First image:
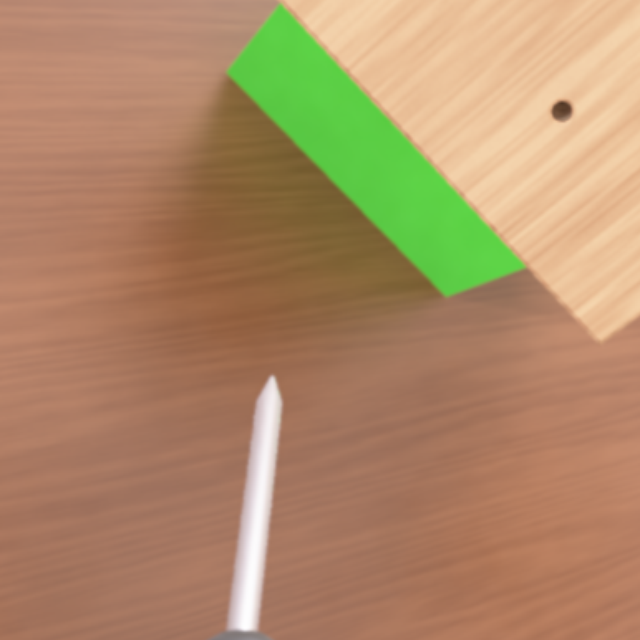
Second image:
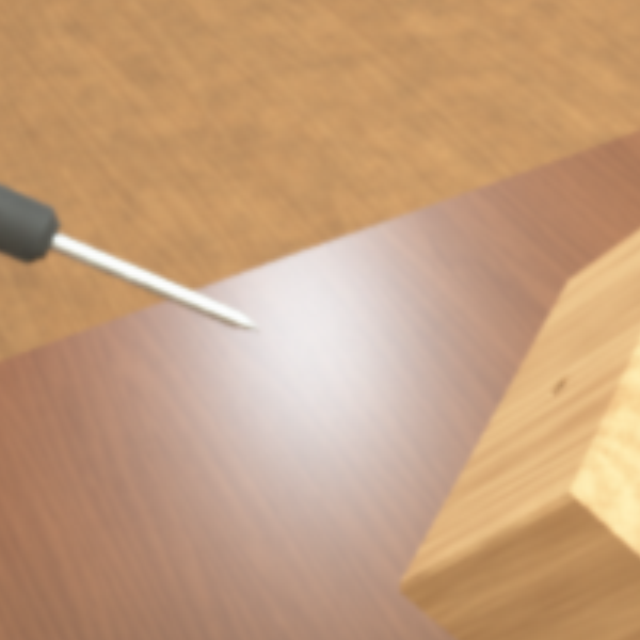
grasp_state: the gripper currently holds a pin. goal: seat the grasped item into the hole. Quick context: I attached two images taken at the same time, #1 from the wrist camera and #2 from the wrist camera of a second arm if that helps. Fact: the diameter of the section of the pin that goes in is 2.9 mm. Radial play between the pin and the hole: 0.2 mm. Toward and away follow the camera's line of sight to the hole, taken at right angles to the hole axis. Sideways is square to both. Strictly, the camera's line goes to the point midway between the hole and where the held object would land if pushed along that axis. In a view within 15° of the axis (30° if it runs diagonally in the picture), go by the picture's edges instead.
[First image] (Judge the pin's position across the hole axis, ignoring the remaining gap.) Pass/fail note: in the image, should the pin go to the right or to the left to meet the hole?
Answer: To the right

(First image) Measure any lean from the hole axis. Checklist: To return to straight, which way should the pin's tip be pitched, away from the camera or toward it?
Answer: The tip should be pitched 12° away from the camera.

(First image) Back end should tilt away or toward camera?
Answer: toward

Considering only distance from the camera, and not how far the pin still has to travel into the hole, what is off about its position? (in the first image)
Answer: It is too far from the camera

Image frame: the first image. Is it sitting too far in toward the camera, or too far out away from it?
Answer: Too far out away from it

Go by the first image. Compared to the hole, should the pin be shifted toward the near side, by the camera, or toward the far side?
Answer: Toward the near side, 37 mm.

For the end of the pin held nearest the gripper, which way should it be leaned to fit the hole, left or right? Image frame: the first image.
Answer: left
